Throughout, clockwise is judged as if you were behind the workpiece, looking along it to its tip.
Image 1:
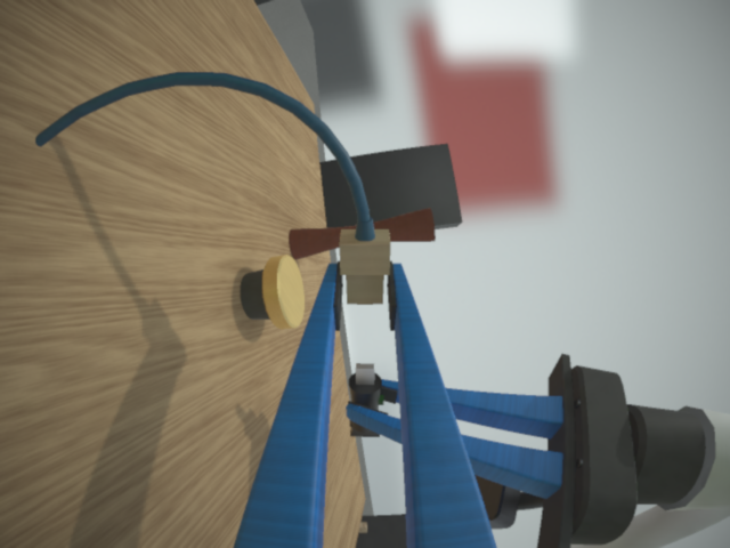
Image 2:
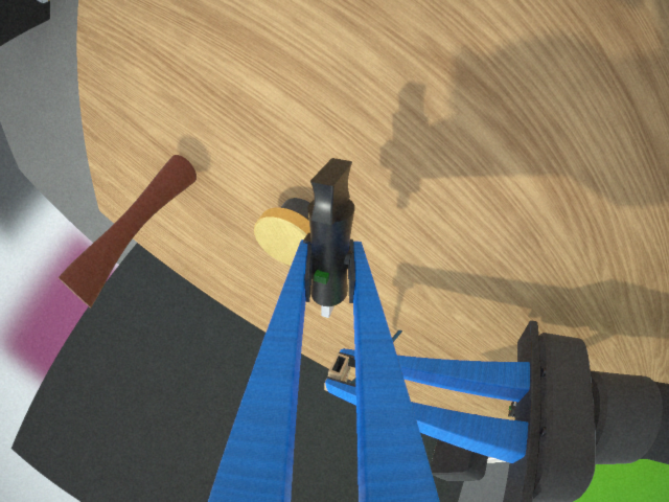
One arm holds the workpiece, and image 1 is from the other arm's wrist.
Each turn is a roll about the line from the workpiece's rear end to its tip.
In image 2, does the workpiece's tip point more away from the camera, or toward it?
Away
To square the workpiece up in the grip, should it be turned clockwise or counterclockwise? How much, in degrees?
19.2 deg counterclockwise
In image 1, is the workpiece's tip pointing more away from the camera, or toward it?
Toward
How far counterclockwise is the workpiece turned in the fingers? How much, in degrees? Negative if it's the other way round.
-19.2
